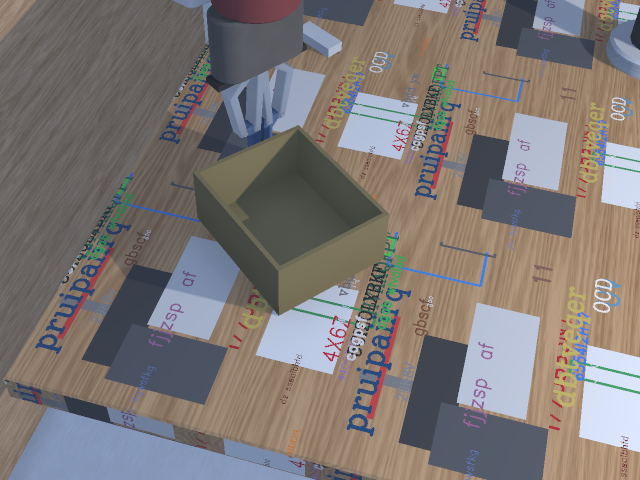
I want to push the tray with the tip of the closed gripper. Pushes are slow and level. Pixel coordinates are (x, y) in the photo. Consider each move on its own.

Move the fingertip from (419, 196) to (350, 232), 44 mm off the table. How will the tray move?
It slides, and turns clockwise by about 20° (seen from above).

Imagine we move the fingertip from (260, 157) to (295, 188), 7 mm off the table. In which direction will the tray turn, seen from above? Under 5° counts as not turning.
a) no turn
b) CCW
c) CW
c

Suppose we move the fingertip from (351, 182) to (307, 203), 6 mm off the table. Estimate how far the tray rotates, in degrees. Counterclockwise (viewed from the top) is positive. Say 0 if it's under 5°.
14

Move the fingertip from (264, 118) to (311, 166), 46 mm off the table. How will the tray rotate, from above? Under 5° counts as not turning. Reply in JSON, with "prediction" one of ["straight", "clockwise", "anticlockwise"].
{"prediction": "clockwise"}

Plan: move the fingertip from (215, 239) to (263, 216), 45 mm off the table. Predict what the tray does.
It slides along with almost no turn.

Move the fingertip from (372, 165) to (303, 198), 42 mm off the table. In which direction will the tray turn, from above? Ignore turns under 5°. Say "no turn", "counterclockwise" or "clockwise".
no turn

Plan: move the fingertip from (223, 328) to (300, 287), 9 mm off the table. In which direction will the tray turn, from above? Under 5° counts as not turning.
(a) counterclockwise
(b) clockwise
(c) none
a

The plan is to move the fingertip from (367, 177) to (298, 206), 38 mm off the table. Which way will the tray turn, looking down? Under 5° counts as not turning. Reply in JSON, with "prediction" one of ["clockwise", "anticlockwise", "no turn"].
{"prediction": "no turn"}

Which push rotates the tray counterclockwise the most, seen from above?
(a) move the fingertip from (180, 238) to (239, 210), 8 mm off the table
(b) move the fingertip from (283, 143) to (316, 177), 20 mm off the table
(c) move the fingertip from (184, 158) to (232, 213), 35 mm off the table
(c)
